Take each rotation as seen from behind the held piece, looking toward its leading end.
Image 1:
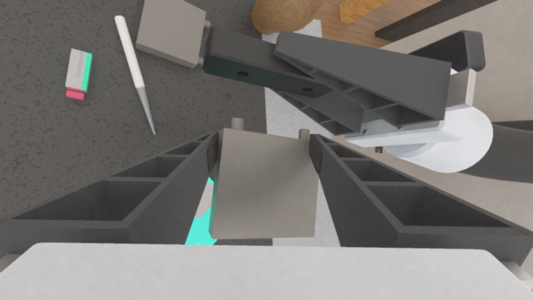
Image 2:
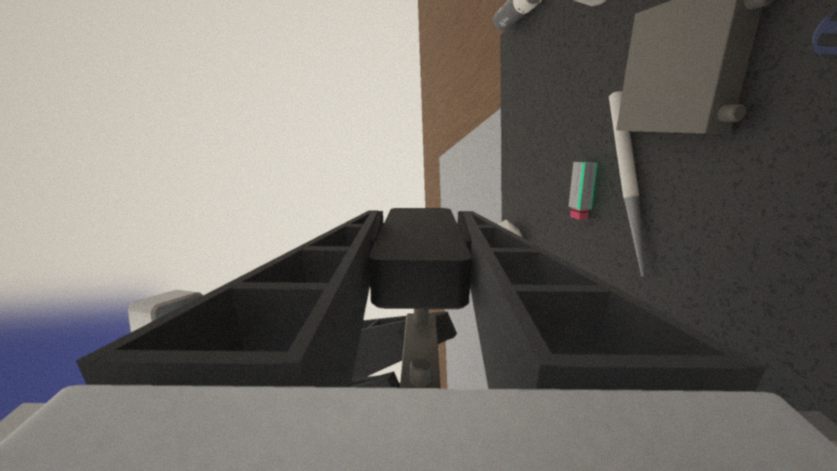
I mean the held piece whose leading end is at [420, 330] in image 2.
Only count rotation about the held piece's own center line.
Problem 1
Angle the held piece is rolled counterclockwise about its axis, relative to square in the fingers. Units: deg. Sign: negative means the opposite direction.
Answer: -21
